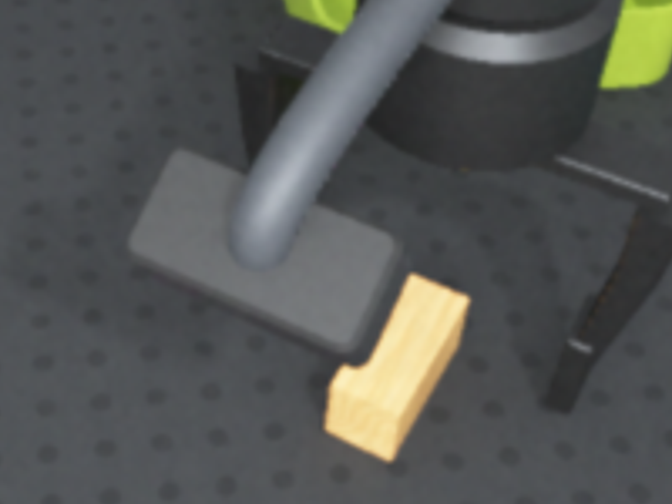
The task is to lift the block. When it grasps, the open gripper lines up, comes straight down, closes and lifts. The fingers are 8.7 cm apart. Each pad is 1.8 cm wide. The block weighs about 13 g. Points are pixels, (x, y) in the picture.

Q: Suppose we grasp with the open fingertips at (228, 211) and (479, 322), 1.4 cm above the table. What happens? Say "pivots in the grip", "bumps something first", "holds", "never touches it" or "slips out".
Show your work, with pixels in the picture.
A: Way in: clear.
The fingers overlap it by 0.8 cm from their tips.
They meet a corner or a slope.
That's too steep for friction to hold.
Answer: slips out
